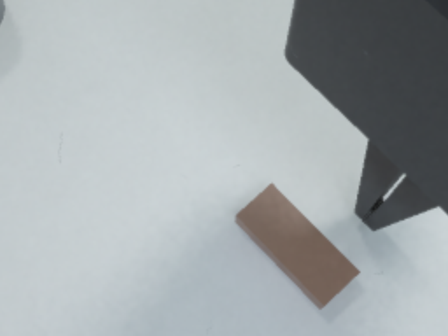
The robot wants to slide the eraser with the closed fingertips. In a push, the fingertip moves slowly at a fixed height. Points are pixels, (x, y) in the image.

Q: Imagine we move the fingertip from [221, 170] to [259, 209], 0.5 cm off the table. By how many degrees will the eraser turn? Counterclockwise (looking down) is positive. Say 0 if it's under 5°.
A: 0
